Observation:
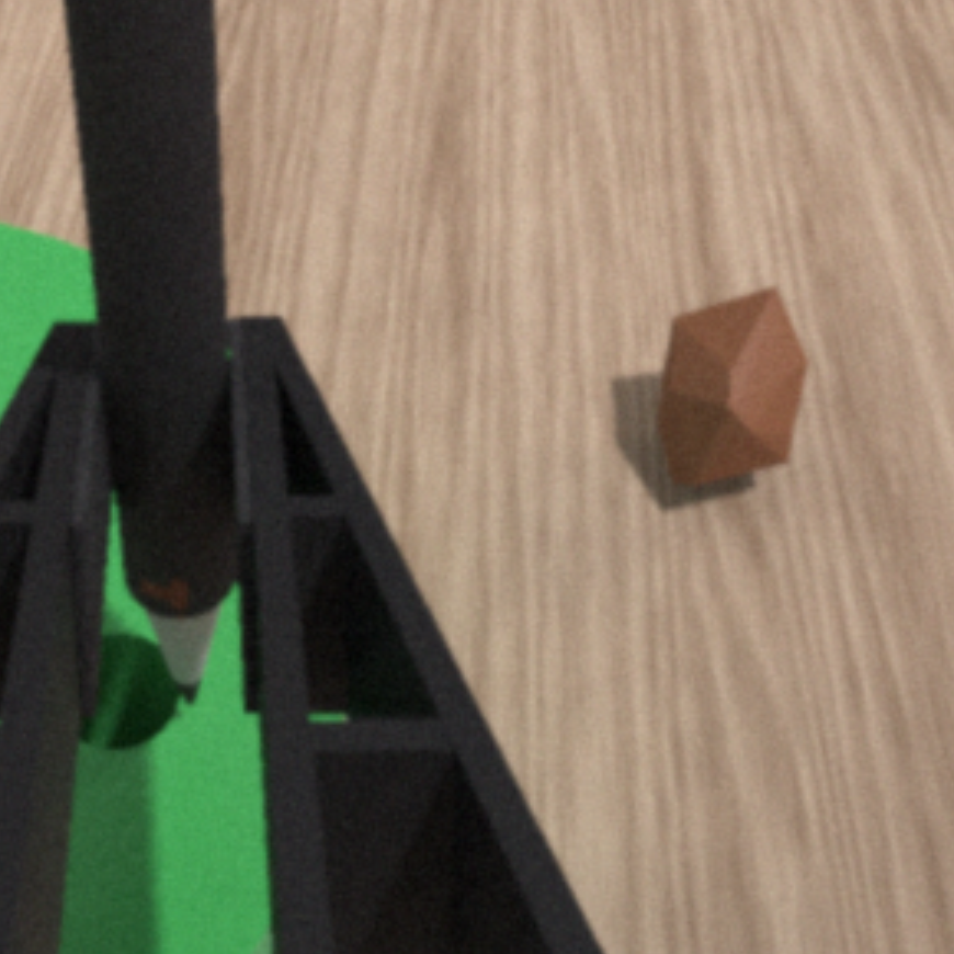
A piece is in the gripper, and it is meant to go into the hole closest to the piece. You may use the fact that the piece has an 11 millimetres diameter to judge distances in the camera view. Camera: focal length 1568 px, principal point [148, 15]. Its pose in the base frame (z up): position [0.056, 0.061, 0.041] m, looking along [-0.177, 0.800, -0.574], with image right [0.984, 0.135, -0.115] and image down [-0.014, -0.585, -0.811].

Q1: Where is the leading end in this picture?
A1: [190, 700]

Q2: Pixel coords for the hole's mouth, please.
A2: [117, 689]

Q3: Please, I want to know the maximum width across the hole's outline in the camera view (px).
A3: 128 px

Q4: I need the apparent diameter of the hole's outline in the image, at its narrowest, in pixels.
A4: 116 px

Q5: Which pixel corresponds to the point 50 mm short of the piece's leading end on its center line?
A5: [164, 357]

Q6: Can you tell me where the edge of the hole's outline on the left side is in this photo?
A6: [53, 695]

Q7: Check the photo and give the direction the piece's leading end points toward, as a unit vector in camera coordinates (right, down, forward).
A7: [0.06, 0.83, 0.55]

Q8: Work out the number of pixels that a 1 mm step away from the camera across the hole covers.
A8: 8.6

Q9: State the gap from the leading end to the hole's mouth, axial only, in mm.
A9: 4 mm

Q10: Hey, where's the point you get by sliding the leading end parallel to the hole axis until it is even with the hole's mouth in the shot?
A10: [191, 720]

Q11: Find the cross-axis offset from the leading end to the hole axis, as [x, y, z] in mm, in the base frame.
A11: [-8.2, 2.6, 0.5]

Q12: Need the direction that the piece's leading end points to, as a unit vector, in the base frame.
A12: [-0.05, -0.03, -1.00]

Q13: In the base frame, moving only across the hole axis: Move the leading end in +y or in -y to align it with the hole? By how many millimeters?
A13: +y, 3 mm

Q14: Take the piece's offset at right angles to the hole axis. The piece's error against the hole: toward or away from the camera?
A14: Toward

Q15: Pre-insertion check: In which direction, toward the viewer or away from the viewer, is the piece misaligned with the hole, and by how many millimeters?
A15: Toward the viewer, 4 mm

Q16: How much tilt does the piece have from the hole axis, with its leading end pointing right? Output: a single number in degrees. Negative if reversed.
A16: 1

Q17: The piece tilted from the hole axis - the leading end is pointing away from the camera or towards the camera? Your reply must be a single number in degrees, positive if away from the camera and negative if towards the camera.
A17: -1

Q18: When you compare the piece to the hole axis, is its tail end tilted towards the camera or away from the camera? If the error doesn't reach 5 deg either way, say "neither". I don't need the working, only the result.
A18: neither

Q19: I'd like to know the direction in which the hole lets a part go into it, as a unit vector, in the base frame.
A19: [-0.07, -0.02, -1.00]
